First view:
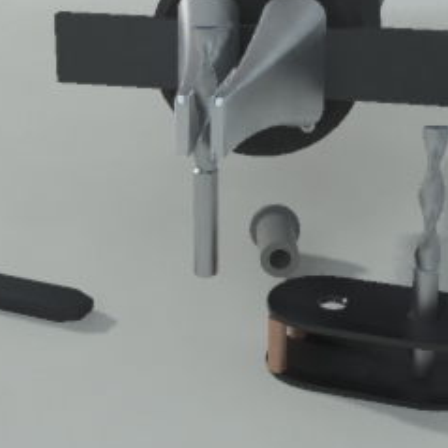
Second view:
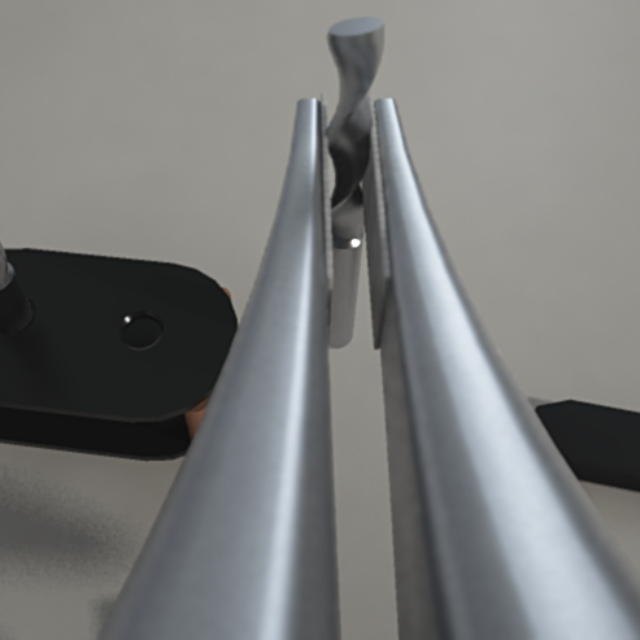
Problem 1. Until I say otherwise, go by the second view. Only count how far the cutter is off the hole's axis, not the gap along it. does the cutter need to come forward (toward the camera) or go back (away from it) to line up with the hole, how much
back, 8 mm

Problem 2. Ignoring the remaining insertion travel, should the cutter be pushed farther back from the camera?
Yes.

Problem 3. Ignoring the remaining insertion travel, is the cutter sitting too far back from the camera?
No.

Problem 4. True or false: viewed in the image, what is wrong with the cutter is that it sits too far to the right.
True

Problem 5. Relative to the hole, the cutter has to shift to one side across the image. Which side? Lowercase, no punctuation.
left
